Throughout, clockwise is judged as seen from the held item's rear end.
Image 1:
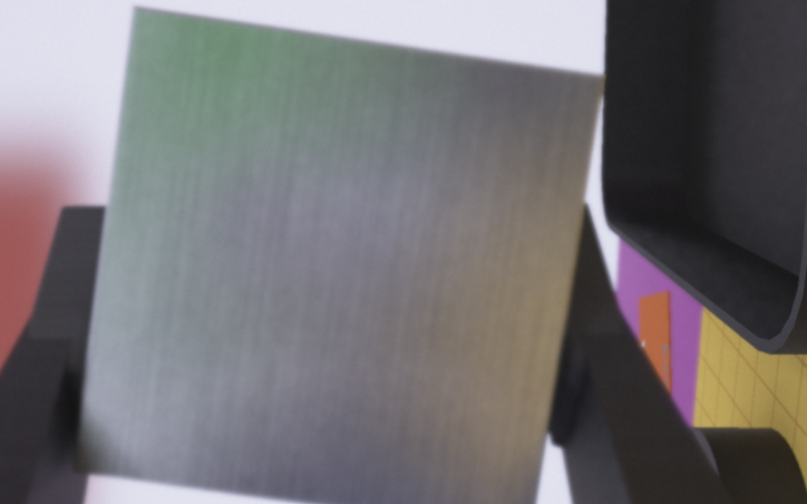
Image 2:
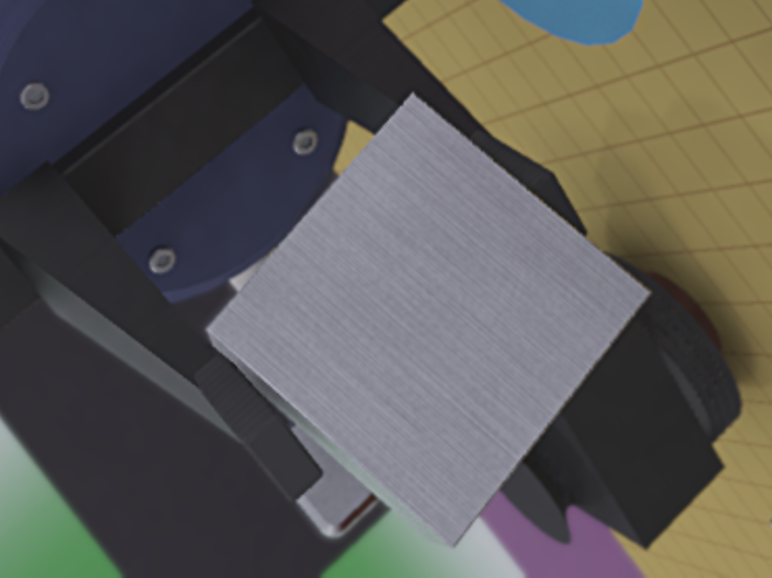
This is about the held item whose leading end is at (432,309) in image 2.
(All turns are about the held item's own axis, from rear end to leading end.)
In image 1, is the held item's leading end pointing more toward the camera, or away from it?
away
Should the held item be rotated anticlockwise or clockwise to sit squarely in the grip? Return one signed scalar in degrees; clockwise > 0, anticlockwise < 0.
-9
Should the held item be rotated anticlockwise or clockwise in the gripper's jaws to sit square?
anticlockwise
